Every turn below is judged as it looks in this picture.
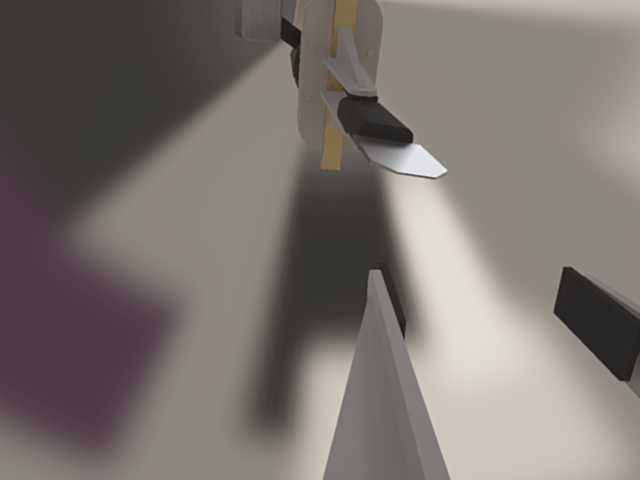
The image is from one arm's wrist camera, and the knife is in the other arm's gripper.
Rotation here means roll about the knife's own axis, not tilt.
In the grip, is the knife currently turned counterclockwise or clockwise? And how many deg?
clockwise, 6.1°
